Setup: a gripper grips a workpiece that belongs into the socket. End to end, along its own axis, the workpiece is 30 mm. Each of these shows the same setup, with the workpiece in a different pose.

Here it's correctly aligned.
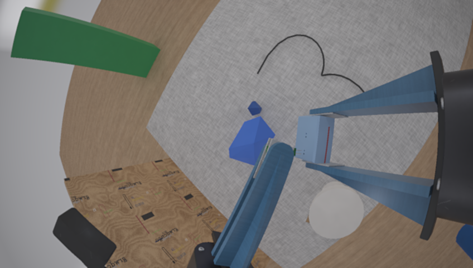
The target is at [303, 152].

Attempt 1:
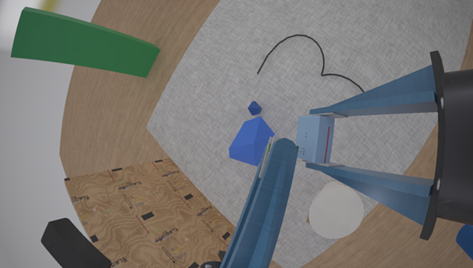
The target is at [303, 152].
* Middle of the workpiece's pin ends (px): [303, 150]

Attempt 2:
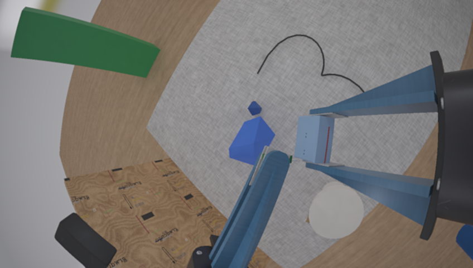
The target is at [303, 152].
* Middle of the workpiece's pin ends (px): [297, 159]

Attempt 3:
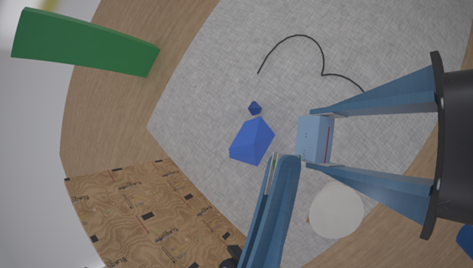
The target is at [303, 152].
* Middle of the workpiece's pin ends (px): [305, 157]

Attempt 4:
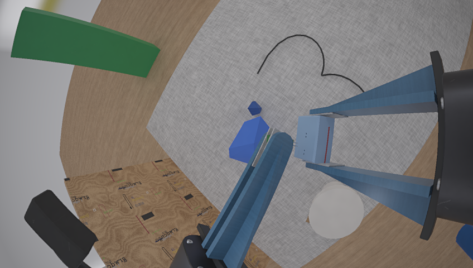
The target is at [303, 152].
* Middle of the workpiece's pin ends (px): [297, 144]

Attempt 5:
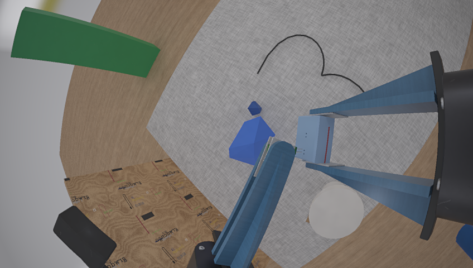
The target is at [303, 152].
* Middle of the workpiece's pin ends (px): [301, 150]

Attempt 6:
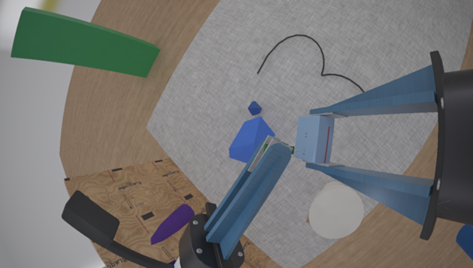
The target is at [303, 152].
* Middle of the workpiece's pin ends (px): [299, 150]

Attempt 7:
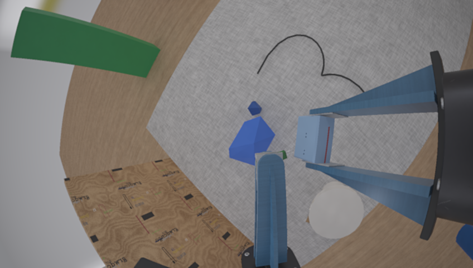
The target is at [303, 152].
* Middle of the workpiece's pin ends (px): [292, 151]
